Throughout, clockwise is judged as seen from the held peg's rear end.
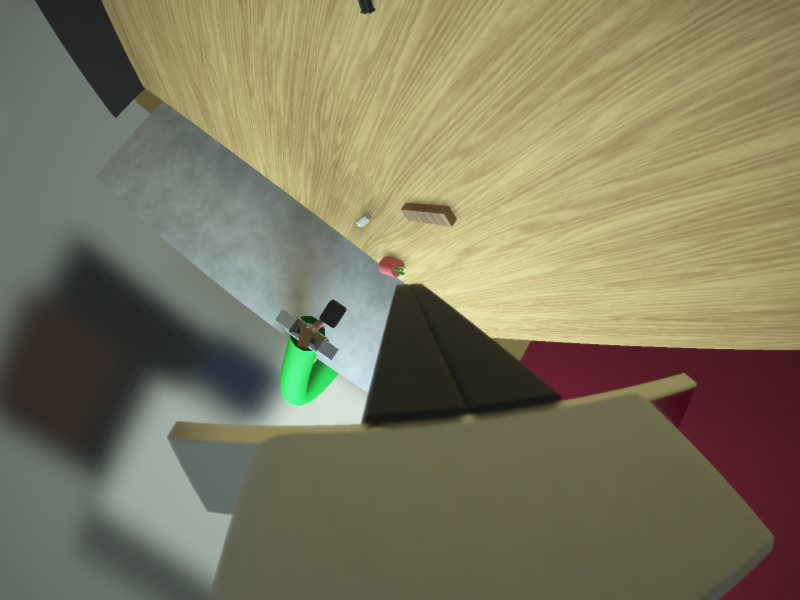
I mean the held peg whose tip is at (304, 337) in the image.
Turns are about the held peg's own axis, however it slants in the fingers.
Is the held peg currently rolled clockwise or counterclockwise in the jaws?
Clockwise
